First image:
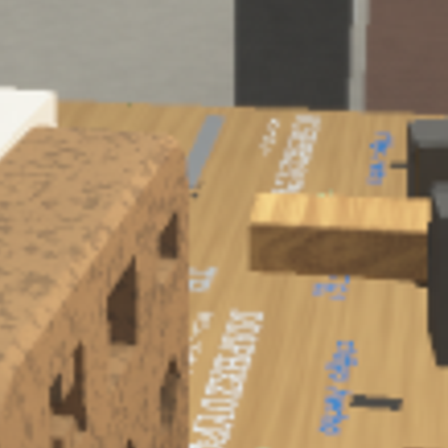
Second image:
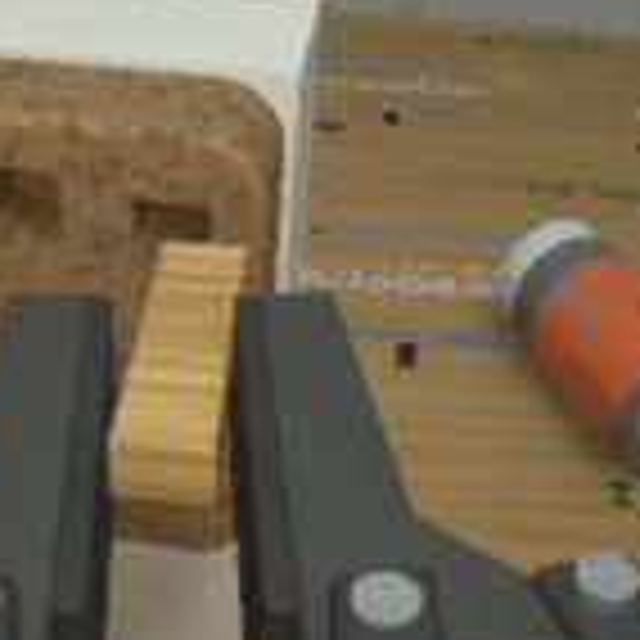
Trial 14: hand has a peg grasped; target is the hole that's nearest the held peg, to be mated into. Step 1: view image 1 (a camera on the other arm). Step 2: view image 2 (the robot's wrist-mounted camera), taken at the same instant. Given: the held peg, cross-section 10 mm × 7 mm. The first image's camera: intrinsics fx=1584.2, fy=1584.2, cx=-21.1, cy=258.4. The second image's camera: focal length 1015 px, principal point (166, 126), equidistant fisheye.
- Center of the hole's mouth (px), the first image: (168, 249)
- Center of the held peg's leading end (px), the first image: (253, 231)
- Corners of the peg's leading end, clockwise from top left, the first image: (258, 190), (258, 240), (248, 273), (249, 221)
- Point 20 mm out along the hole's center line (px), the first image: (332, 264)
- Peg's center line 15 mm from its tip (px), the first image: (378, 238)
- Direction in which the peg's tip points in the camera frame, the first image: [-0.96, -0.06, 0.26]
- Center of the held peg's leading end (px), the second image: (203, 268)
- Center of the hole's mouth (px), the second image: (171, 227)
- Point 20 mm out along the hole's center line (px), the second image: (130, 319)
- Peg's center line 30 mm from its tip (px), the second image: (167, 444)
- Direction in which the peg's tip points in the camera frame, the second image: [0.14, -0.43, 0.89]
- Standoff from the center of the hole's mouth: 9.4 mm
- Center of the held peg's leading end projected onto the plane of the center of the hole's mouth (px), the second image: (218, 228)
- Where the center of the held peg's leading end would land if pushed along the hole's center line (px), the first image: (179, 224)

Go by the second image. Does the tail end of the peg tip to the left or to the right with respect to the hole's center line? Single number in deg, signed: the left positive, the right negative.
-5

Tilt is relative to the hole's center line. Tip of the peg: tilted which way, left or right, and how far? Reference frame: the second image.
5° to the left

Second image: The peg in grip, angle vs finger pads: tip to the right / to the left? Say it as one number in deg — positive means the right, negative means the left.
8

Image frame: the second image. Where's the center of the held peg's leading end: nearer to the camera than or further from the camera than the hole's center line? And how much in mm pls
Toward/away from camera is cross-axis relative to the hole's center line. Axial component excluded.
Nearer, 2.6 mm

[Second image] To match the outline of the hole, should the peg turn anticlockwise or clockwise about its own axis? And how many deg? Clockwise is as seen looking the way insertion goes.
Clockwise, 1°

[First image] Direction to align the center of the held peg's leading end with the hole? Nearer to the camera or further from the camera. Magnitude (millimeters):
Nearer, 5.2 mm
